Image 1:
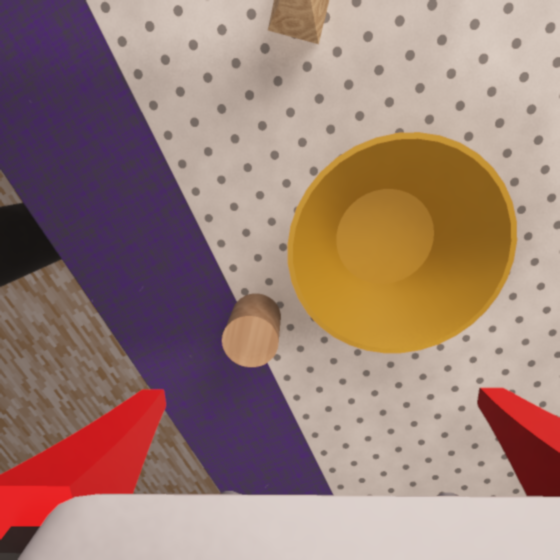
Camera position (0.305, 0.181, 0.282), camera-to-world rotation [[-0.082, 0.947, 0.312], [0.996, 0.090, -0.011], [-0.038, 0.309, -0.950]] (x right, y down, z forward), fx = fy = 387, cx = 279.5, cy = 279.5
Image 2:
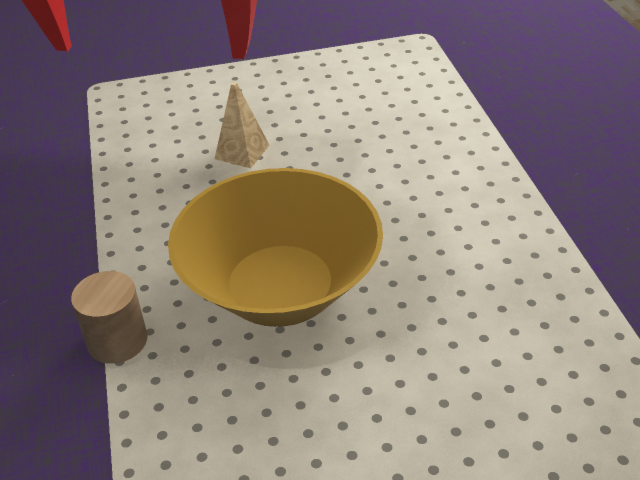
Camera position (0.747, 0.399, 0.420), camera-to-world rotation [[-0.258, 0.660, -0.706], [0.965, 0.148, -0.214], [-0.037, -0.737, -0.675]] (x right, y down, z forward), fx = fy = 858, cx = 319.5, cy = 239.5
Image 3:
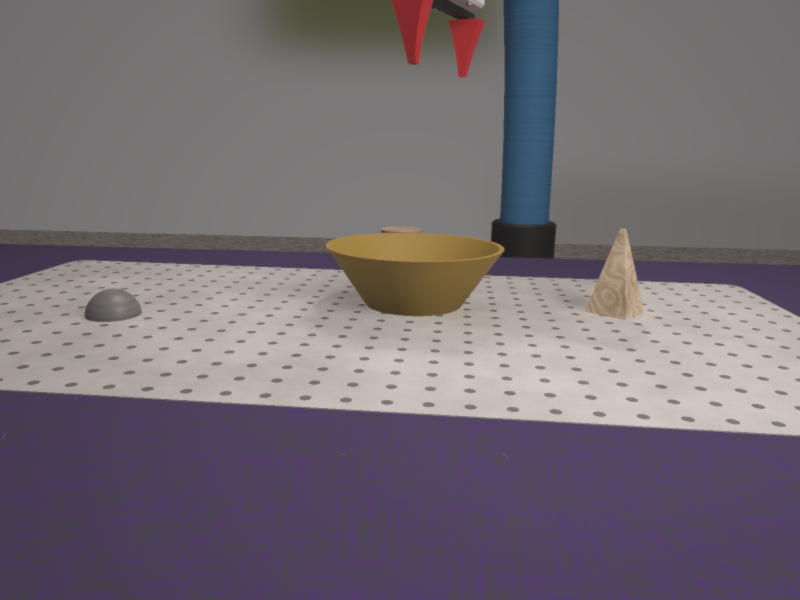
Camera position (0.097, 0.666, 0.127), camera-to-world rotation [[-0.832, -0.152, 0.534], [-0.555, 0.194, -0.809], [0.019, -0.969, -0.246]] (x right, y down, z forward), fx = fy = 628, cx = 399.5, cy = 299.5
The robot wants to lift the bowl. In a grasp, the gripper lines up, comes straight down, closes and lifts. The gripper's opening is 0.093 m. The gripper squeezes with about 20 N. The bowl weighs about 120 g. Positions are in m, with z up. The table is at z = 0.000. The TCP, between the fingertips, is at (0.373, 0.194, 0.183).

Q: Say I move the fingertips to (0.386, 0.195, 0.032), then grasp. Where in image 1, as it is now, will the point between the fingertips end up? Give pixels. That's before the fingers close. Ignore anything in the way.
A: (305, 280)

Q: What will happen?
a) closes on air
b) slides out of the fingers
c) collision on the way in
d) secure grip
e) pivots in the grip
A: e

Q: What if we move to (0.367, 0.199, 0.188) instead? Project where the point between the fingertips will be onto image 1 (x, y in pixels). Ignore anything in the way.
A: (340, 391)

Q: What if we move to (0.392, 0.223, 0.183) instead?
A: (402, 457)

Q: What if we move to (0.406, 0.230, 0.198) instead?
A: (433, 537)

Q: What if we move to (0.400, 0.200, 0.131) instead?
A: (318, 380)

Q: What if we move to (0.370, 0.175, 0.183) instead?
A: (254, 381)

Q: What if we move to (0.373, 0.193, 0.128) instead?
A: (308, 320)

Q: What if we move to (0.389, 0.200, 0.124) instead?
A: (319, 351)
